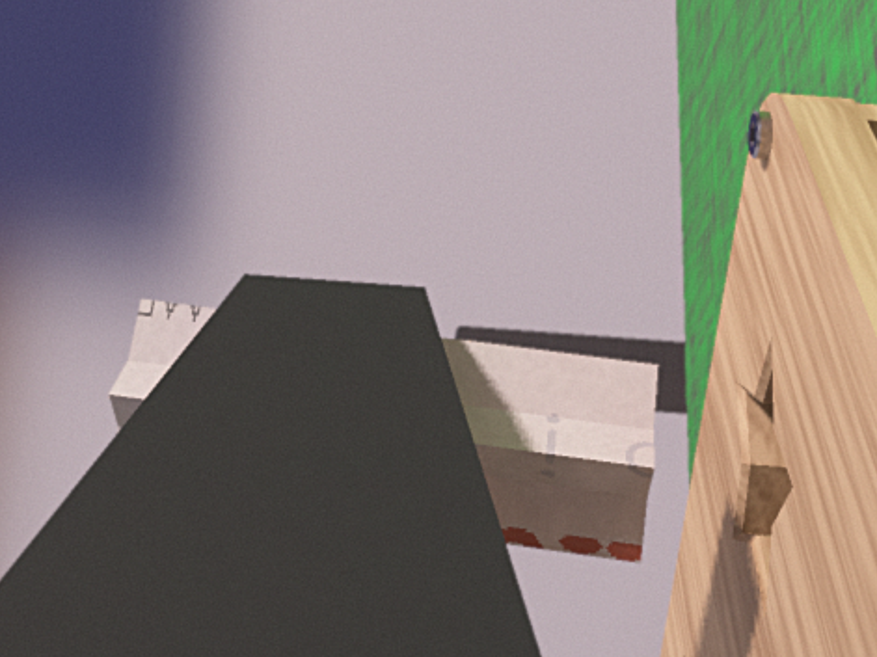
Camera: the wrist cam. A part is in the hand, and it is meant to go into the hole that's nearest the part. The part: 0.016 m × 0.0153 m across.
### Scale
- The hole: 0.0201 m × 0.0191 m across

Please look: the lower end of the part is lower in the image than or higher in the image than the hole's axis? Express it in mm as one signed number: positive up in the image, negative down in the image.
0

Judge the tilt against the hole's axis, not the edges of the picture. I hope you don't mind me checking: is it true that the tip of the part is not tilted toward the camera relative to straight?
No

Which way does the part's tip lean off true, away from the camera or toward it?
Toward

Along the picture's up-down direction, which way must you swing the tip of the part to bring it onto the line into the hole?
Upward
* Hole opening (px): [758, 470]
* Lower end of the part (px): [647, 460]
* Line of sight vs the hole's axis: 77 degrees
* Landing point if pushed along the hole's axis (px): [758, 468]
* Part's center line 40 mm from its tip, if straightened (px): [181, 426]
